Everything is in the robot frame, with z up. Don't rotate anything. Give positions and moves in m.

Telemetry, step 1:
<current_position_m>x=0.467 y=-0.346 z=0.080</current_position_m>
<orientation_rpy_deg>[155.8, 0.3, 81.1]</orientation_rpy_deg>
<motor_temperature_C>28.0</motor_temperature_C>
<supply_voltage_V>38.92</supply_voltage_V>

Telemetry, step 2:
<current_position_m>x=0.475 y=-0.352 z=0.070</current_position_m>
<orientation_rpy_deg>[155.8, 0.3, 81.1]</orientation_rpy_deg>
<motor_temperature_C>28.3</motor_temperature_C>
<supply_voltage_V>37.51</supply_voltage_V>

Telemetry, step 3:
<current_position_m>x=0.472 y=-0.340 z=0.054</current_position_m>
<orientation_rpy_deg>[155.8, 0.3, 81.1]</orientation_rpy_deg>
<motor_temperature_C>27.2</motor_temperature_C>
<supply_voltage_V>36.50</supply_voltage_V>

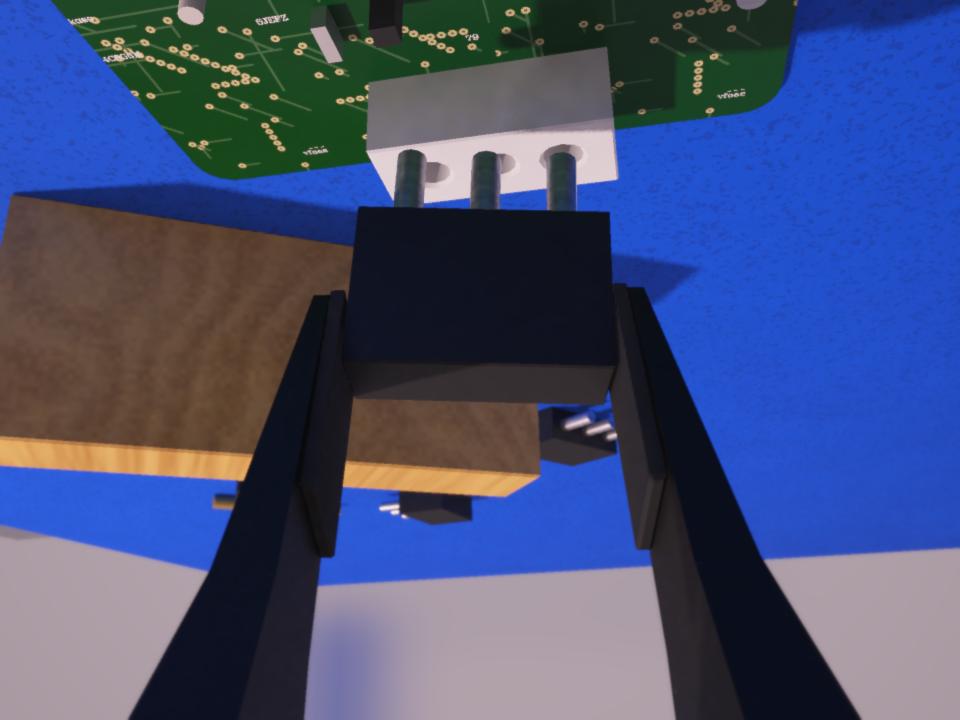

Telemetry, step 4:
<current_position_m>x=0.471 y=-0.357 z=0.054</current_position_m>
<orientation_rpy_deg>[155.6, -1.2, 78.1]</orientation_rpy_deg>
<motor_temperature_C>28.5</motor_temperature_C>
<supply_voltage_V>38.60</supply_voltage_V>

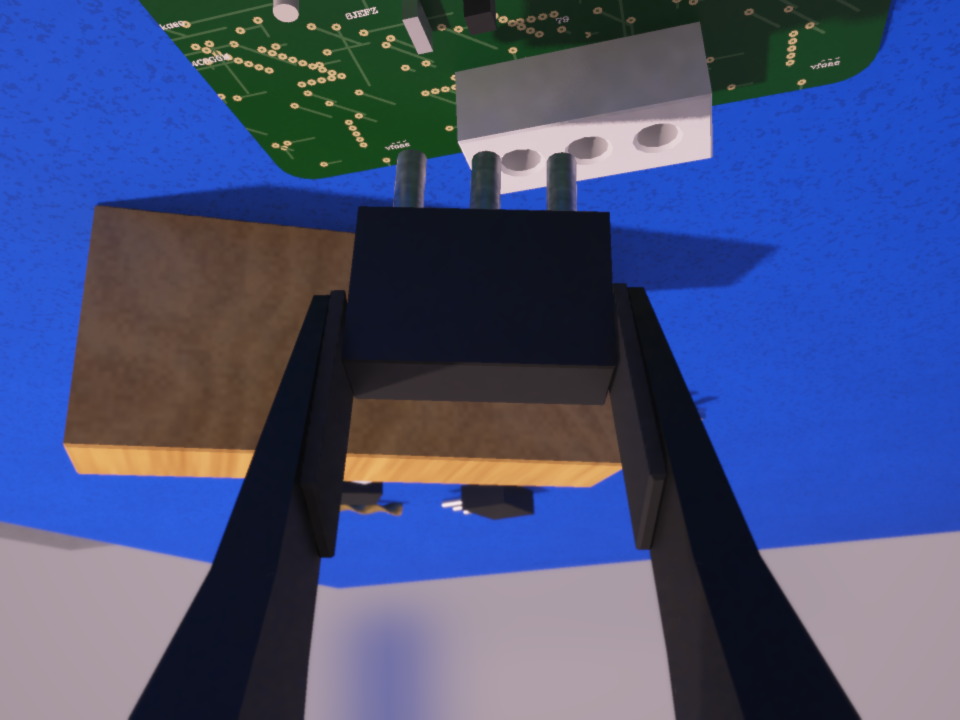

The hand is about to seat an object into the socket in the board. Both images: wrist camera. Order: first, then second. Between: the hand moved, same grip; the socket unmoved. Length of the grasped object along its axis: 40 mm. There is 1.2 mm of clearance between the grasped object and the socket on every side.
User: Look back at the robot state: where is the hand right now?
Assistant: x=0.471 y=-0.357 z=0.054
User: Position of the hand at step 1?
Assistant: x=0.467 y=-0.346 z=0.080
